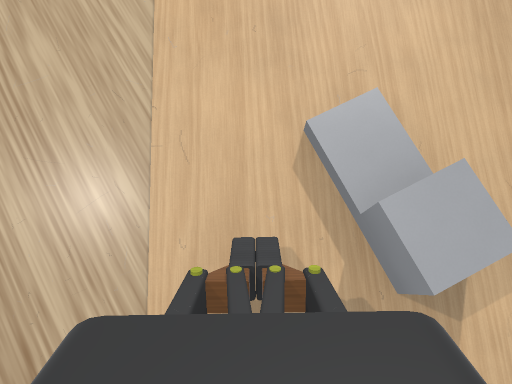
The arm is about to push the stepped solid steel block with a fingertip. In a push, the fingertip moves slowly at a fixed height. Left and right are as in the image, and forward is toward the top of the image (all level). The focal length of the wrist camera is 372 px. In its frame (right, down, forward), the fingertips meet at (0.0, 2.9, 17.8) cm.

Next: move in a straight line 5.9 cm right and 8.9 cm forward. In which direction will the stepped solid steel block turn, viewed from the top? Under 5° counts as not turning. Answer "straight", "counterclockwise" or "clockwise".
clockwise

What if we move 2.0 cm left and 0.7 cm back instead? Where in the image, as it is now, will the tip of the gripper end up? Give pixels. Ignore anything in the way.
(212, 268)
